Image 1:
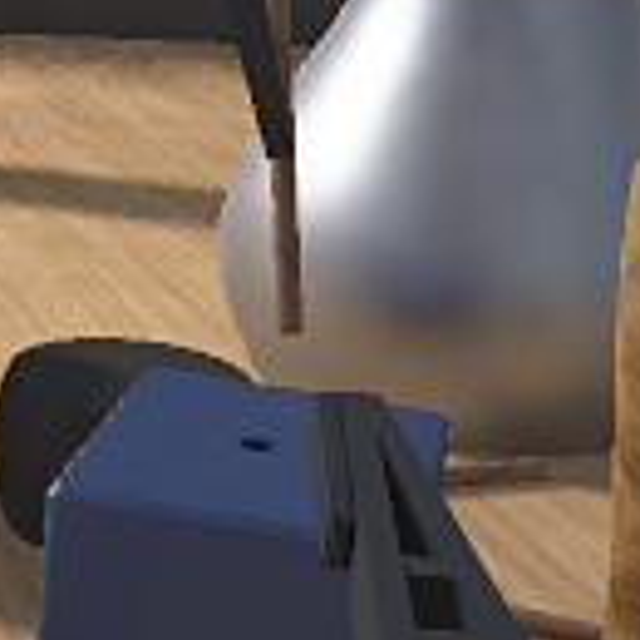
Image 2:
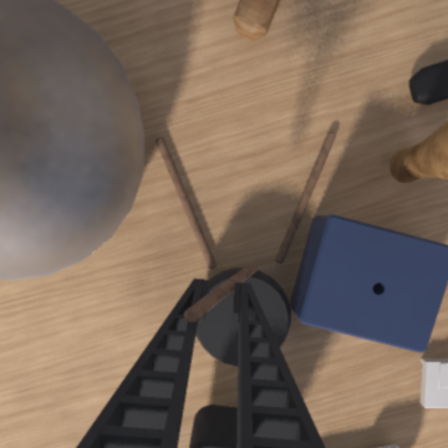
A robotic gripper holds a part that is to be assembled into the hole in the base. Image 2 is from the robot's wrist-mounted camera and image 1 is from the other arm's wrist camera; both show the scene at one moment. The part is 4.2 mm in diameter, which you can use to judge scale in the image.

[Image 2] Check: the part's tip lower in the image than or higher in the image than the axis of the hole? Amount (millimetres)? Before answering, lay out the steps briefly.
Tip at (252, 267), hole at (378, 288)
Gap along the axis ≈ 0.7 mm
Pushed straight in, it lands at (252, 267)
Its miss has a component of 21.8 px toward the top of the picture
Scale that way ≈ 2.36 px/mm
Offset = 21.8 / 2.36 = 9.2 mm
=> Higher, 9.2 mm

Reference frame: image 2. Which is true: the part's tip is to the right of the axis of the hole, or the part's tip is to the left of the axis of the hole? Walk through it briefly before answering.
Tip at (252, 267), hole at (378, 288)
Gap along the axis ≈ 0.7 mm
Pushed straight in, it lands at (252, 267)
Its miss has a component of 126.8 px left
Scale that way ≈ 2.37 px/mm
Offset = 126.8 / 2.37 = 53.5 mm
=> Left

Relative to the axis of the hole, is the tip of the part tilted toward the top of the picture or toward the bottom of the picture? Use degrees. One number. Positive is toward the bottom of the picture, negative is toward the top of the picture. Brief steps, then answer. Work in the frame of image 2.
Tip at (252, 267)
50 mm back along its center line: (210, 300)
If it were straight, that would be at (261, 283)
The difference has a component of 18.4 px toward the bottom of the picture
At about 3.15 px/mm, that's 18.4 / 3.15 = 5.8 mm
Its back end leans asin(5.8 / 50) = 7° that way, so its tip points toward the top of the picture
=> -7

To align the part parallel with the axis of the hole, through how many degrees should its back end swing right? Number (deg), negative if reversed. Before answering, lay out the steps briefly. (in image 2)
Tip at (252, 267)
50 mm back along its center line: (210, 300)
If it were straight, that would be at (261, 283)
The difference has a component of 50.9 px left
At about 3.19 px/mm, that's 50.9 / 3.19 = 16.0 mm
Its back end leans asin(16.0 / 50) = 19° that way, so its tip points right
=> 19

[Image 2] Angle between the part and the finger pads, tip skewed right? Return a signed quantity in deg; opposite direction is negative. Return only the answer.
18
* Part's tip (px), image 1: (290, 334)
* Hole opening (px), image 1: (257, 444)
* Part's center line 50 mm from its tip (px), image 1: (277, 32)
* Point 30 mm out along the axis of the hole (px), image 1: (280, 233)
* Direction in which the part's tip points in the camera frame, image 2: [0.29, -0.26, 0.92]
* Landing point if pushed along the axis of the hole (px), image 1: (289, 338)
